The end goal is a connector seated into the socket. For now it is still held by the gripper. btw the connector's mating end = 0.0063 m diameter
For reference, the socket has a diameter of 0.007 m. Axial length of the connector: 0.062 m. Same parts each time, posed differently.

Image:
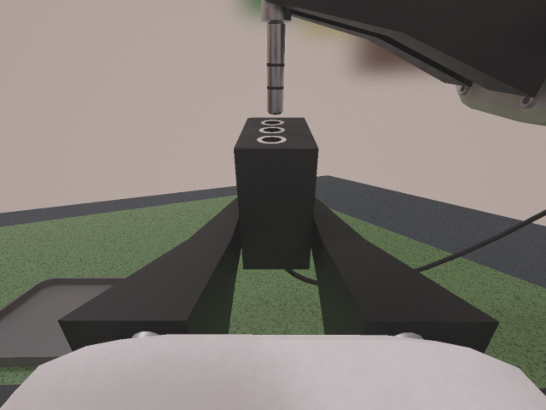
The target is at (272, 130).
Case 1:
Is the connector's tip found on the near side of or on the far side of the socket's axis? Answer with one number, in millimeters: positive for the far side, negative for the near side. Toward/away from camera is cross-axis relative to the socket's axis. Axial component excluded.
2.9
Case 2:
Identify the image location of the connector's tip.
(275, 113)
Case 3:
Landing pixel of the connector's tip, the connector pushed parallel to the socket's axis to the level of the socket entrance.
(275, 128)

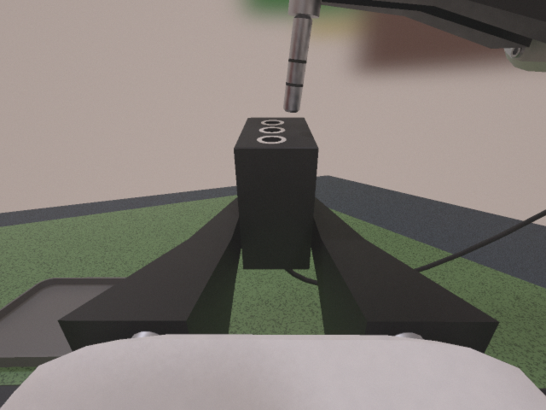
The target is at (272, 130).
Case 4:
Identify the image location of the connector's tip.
(291, 111)
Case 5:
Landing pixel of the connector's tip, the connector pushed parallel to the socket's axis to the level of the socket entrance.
(290, 130)

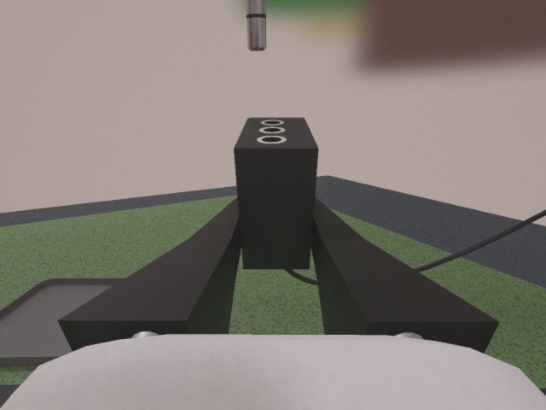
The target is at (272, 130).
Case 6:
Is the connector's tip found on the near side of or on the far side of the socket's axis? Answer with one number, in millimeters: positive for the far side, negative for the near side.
-1.3
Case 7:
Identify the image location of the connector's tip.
(257, 50)
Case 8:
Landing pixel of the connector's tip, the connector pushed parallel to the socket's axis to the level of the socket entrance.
(259, 131)

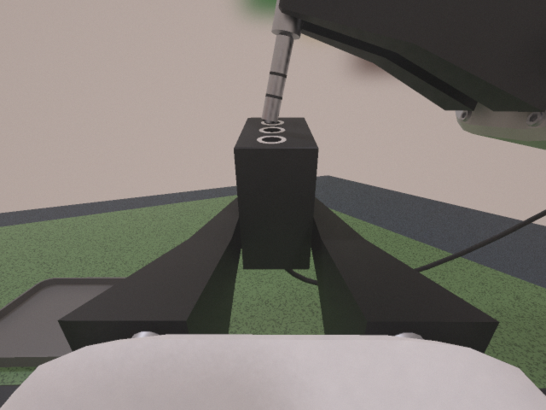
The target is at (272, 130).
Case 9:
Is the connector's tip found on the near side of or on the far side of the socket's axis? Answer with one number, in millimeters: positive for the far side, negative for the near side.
-0.3
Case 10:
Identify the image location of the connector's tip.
(269, 122)
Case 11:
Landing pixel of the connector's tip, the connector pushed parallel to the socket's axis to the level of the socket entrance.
(269, 130)

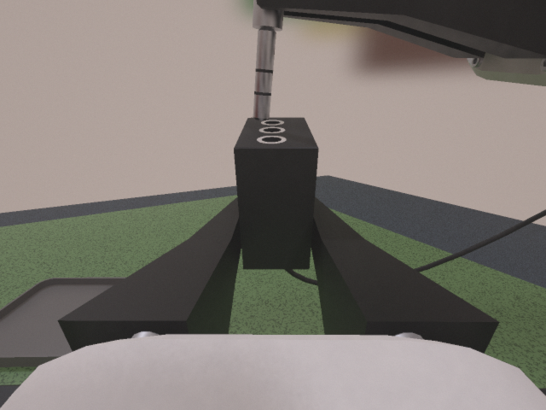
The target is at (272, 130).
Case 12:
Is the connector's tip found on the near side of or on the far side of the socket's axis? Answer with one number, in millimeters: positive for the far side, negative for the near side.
0.8
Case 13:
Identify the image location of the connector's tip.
(261, 119)
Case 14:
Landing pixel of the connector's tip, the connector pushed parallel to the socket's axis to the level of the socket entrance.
(261, 129)

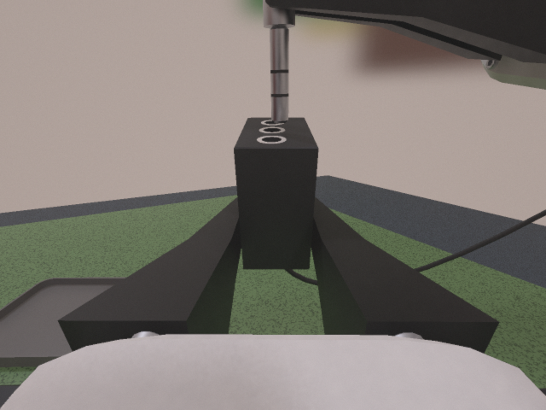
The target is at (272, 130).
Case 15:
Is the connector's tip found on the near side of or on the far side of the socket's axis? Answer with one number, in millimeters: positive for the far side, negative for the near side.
-3.9
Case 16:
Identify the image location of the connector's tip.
(280, 122)
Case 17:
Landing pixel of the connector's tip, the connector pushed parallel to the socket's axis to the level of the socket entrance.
(279, 132)

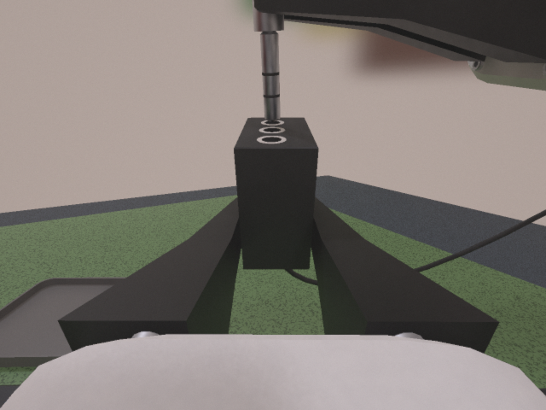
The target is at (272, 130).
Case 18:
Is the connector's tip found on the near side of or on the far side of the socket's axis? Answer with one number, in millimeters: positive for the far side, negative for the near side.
4.1
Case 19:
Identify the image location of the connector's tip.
(272, 120)
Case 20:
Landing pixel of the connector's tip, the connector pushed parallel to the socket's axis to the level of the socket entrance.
(272, 127)

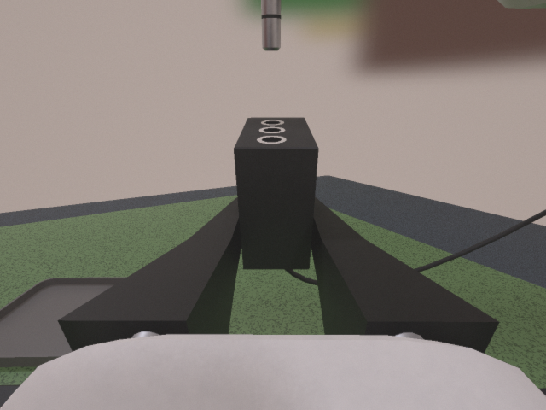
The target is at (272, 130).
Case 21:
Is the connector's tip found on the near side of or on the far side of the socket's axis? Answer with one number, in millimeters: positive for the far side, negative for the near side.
0.0
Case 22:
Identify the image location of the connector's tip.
(271, 50)
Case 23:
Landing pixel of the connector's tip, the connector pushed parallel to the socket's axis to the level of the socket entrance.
(272, 130)
